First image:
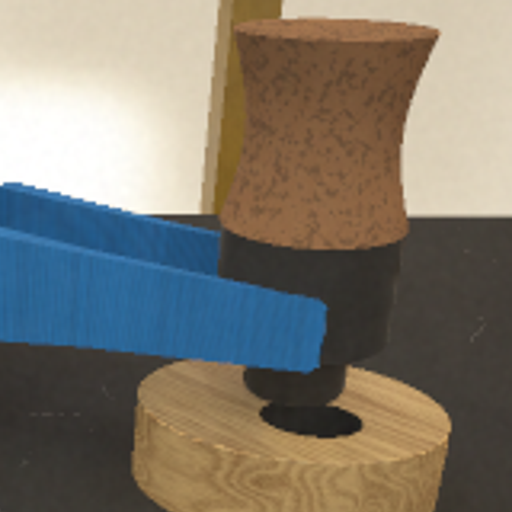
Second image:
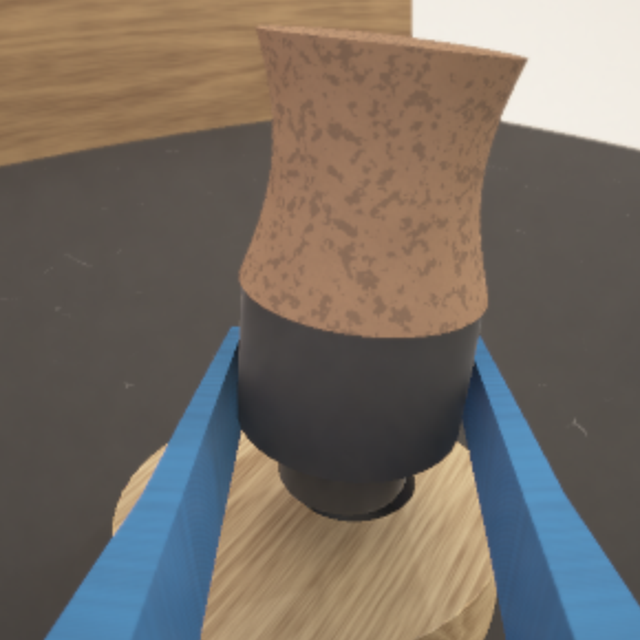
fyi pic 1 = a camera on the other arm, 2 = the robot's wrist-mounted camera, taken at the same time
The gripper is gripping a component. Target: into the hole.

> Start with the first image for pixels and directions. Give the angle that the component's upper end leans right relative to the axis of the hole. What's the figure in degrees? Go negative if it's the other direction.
-1
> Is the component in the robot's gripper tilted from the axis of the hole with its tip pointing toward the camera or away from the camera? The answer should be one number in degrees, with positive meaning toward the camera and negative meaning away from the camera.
-6
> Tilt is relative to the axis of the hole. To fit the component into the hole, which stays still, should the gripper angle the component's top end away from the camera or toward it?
Angle the top end 6 degrees away from the camera.
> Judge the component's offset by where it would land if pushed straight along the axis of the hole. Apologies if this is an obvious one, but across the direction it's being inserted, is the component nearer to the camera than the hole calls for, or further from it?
further
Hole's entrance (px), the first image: (310, 418)
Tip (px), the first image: (293, 386)
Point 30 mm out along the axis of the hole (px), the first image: (326, 311)
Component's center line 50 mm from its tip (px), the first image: (314, 205)
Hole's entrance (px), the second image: (354, 481)
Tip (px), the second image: (341, 475)
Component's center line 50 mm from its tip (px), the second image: (366, 261)
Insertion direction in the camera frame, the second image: [0.00, 0.92, 0.39]
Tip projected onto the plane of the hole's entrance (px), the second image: (341, 500)
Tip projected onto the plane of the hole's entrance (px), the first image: (289, 410)
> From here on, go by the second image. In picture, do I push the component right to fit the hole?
Yes
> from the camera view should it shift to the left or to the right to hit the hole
to the right
